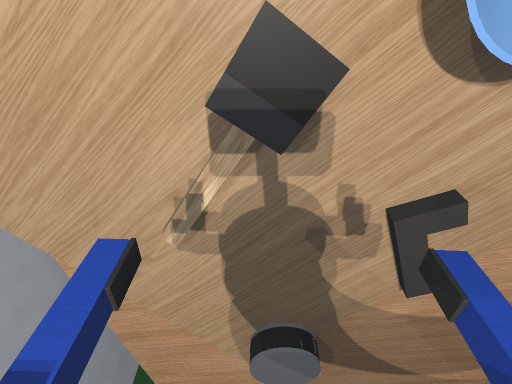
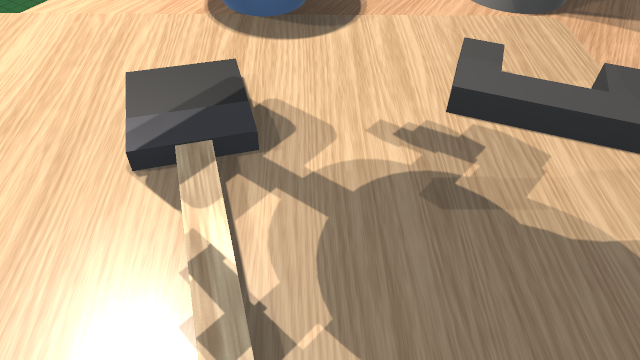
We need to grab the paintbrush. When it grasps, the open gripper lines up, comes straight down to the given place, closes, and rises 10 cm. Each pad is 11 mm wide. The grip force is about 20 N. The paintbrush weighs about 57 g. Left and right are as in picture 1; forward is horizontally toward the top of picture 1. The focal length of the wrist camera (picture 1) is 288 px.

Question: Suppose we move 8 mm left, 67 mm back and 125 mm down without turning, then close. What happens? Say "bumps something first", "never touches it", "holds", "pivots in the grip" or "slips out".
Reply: bumps something first

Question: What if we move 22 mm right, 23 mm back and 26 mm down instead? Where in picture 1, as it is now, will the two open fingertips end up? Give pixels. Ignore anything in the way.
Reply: (216, 243) and (427, 250)

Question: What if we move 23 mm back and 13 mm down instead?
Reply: (162, 264) and (392, 272)

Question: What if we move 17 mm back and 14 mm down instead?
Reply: (160, 252) and (394, 260)

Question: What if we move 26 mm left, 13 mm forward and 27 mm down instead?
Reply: (91, 176) and (337, 185)

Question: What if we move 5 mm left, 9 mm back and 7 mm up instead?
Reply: (122, 282) and (409, 292)

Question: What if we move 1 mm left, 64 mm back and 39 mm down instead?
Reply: (186, 280) and (355, 285)
